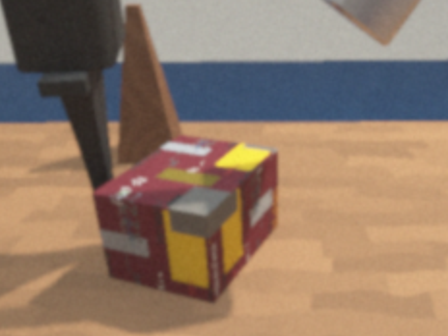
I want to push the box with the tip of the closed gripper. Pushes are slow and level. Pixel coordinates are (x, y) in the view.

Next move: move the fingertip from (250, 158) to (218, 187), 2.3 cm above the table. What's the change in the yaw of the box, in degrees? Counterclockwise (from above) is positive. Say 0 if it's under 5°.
0
